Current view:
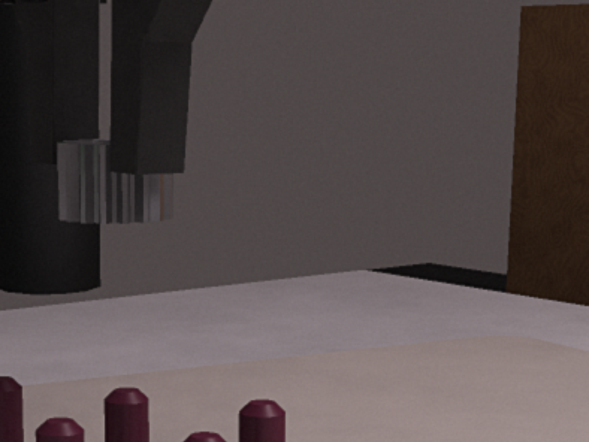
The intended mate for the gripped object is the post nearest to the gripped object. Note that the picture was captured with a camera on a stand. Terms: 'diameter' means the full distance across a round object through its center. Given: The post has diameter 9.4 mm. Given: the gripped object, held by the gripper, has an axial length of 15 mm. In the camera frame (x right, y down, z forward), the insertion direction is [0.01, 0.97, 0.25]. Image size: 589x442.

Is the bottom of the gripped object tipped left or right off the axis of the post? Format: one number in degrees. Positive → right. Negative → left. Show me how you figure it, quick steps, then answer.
Bottom at (116, 217)
10 mm back along its center line: (115, 168)
If it were straight, that would be at (115, 168)
The difference has a component of 0.0 px right
At about 4.95 px/mm, that's 0.0 / 4.95 = 0.0 mm
Its tail end leans asin(0.0 / 10) = 0° that way
Answer: 0

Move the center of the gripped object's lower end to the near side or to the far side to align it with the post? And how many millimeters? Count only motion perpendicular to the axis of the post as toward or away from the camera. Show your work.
Bottom at (116, 217), post at (126, 389)
Gap along the axis ≈ 35.3 mm
Pushed straight on, it lands at (117, 387)
Its miss has a component of 2.8 px to the far side
Scale that way ≈ 1.01 px/mm
Offset = 2.8 / 1.01 = 2.8 mm
Answer: Near side, 2.8 mm

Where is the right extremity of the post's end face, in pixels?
(139, 389)

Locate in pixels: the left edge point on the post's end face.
(113, 390)

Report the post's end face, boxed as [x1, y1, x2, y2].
[113, 387, 139, 392]

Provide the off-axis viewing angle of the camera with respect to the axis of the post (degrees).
78 degrees

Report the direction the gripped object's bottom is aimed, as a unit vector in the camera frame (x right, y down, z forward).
[0.01, 0.97, 0.25]

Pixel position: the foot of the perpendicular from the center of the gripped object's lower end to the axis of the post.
(125, 219)
